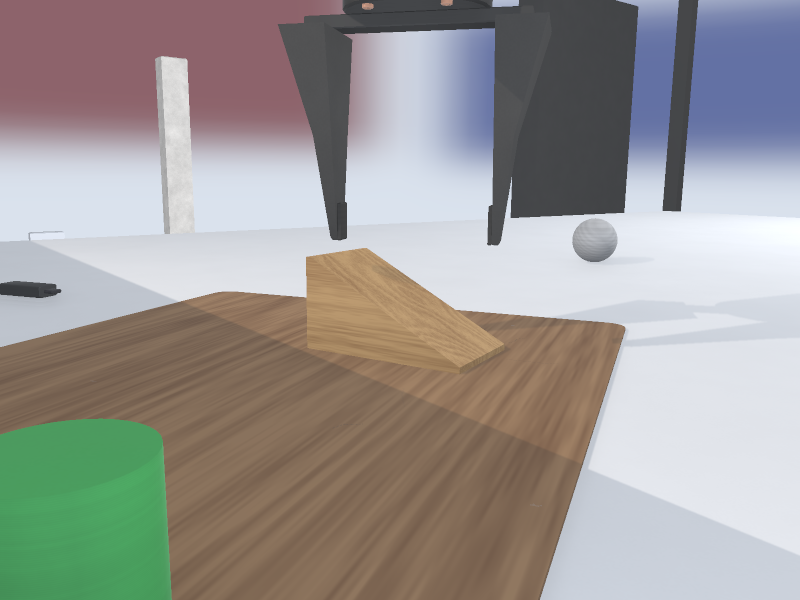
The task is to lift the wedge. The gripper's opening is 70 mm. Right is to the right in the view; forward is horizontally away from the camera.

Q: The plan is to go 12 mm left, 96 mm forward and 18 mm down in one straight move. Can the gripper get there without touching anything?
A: Yes.
